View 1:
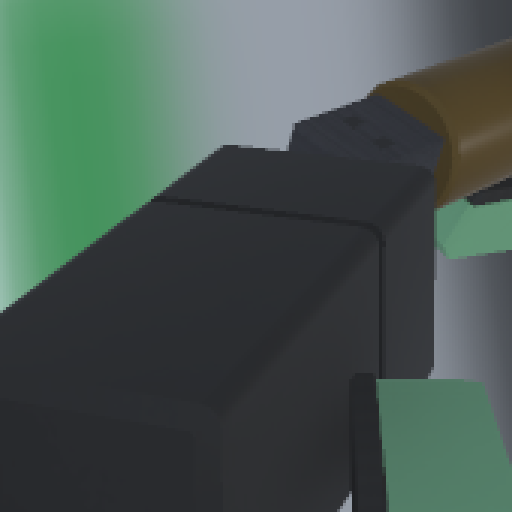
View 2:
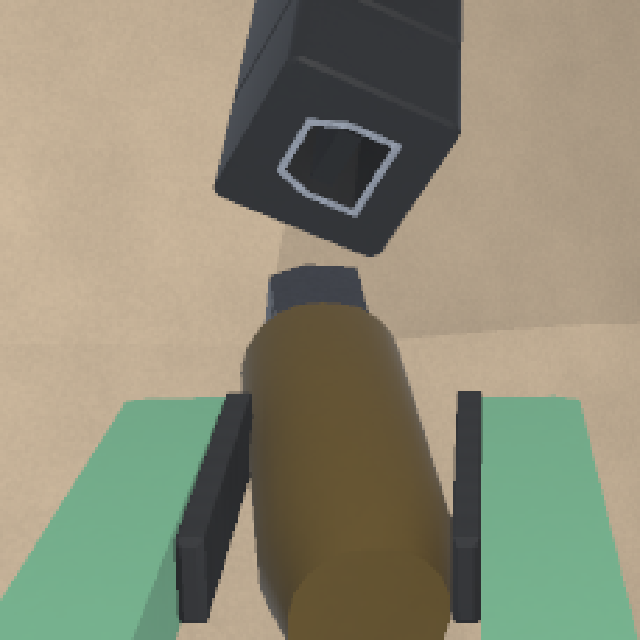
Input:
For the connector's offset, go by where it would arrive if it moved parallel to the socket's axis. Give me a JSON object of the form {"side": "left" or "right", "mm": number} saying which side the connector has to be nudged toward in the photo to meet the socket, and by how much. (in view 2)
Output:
{"side": "right", "mm": 0.8}
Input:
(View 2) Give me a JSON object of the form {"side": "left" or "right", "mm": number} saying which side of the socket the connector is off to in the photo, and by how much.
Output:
{"side": "left", "mm": 0.8}
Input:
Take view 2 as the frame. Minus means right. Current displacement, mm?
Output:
0.8 mm
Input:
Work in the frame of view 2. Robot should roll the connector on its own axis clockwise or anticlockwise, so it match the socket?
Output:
clockwise
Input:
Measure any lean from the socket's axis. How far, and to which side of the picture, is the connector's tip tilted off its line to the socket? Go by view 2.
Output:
8° to the left
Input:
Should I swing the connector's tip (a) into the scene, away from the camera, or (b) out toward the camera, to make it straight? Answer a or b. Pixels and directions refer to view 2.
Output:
b
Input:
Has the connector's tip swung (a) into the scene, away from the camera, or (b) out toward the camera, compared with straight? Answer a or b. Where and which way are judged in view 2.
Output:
a
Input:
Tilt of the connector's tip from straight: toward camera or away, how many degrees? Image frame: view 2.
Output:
Away, 20°
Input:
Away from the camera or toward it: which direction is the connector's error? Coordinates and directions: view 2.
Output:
Away from the camera.
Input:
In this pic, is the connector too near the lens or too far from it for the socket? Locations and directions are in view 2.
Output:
Too far
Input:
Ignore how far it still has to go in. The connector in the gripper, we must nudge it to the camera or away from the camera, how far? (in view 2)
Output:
To the camera, 5.6 mm.
